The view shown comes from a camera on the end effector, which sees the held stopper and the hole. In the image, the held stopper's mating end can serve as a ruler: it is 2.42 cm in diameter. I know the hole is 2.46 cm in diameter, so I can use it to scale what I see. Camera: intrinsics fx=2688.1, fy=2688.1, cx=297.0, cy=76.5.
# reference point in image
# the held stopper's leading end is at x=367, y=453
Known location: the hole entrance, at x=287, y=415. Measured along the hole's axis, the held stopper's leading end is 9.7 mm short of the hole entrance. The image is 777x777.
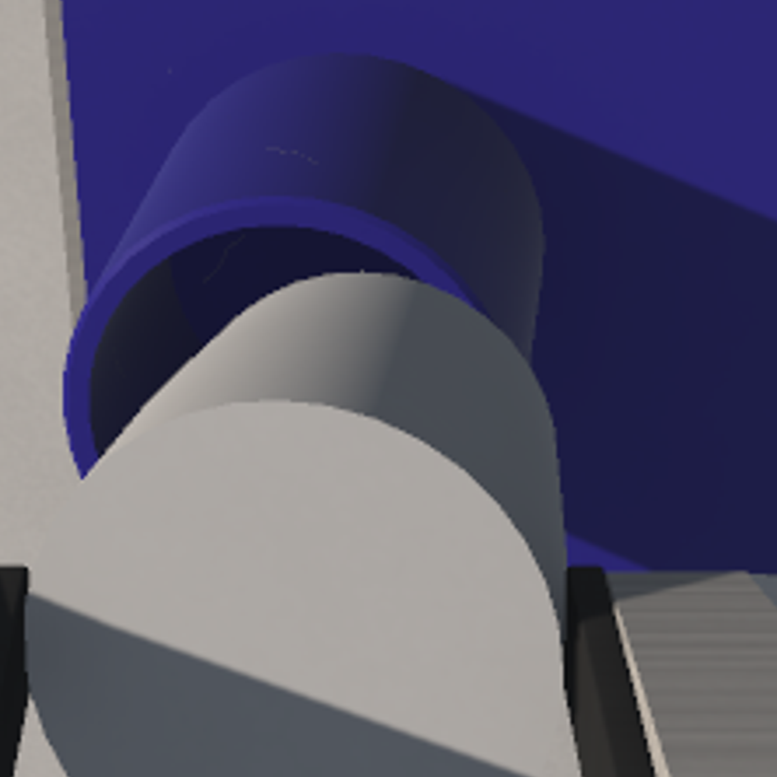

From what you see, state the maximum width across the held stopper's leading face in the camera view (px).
379
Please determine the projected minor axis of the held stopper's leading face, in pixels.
349
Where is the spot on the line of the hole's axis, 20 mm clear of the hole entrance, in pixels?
x=234, y=570
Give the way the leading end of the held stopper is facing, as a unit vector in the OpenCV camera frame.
[0.16, -0.22, 0.96]
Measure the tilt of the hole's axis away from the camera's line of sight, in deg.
25.7
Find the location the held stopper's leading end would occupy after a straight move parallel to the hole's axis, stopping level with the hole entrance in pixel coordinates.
x=385, y=384
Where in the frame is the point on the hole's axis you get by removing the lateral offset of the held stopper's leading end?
x=263, y=486
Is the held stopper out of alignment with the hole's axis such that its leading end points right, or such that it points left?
Right
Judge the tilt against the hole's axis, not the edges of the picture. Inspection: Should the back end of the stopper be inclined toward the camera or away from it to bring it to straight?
The back end should be inclined 3.5° away from the camera.
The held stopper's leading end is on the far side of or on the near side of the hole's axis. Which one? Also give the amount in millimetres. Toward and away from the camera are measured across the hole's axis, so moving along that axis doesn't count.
3.9 mm to the near side
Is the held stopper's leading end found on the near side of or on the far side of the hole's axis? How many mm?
3.9 mm to the near side
